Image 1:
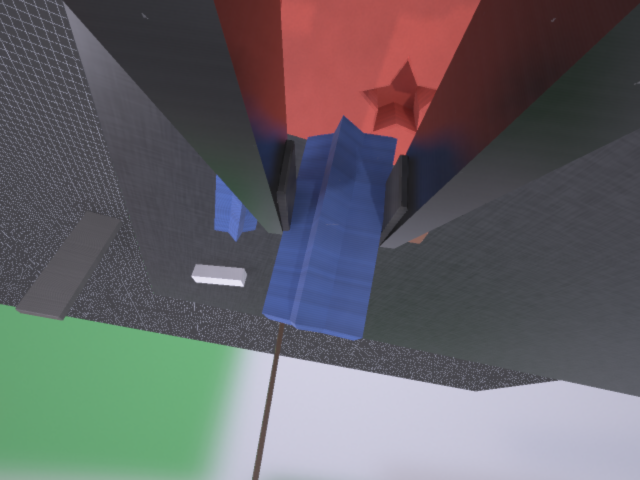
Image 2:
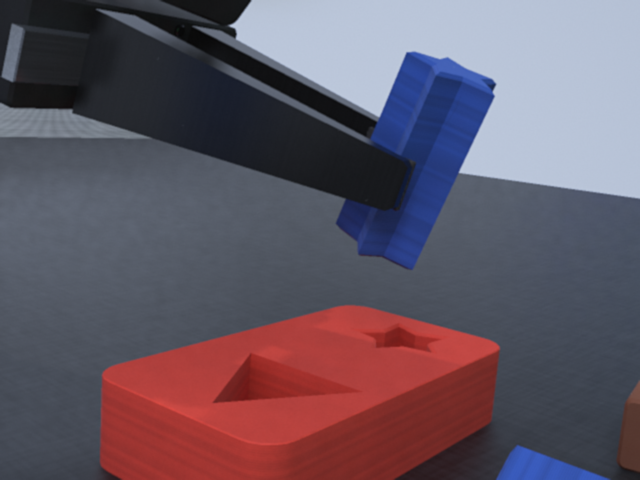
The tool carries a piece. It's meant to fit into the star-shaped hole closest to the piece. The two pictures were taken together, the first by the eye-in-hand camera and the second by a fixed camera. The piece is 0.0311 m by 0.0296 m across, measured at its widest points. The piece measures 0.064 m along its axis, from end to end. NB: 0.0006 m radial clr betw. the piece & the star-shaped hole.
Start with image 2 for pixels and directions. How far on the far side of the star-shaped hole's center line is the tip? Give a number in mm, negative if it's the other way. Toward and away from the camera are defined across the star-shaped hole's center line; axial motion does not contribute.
-17
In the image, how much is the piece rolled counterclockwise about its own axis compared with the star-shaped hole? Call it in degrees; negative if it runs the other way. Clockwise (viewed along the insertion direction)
11
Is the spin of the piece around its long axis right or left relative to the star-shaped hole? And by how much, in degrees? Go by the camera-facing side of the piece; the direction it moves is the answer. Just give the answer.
Right, 11°
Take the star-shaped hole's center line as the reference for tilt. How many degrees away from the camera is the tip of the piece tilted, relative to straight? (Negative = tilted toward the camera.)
14°
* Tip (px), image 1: [353, 143]
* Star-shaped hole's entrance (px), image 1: [400, 104]
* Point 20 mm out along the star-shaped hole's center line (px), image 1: [403, 132]
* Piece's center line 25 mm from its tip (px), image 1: [339, 209]
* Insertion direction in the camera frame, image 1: [0.09, -0.81, 0.57]
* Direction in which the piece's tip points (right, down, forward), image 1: [0.22, -0.95, 0.23]
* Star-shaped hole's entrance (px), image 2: [401, 337]
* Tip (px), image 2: [378, 246]
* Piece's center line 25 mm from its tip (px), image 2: [407, 181]
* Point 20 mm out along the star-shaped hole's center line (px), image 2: [406, 284]
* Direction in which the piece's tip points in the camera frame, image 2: [-0.34, 0.84, 0.42]
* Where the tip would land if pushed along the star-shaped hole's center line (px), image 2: [369, 348]
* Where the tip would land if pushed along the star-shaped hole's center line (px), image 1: [356, 90]
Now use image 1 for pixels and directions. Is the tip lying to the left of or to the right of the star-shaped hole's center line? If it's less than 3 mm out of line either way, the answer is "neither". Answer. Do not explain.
Left
